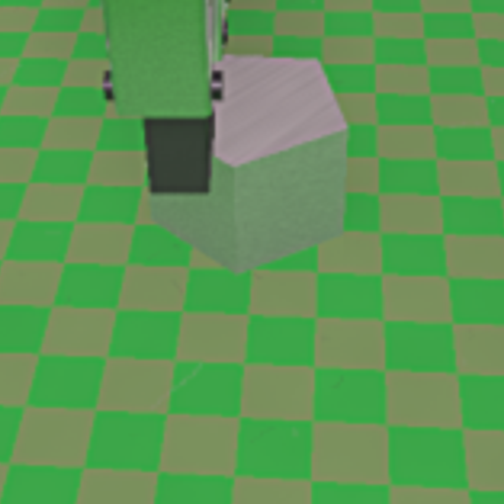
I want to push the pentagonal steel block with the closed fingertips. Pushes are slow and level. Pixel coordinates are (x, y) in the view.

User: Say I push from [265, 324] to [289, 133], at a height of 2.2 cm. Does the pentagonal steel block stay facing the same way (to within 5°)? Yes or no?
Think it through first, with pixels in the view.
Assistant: In the view, it goes mostly up.
The center of mass is at [249, 156]. Projected to the push's height, it's at [248, 125].
The push's line passes right of the center of mass.
Pushing up, right of the center of mass, turns it counterclockwise.
Answer: No
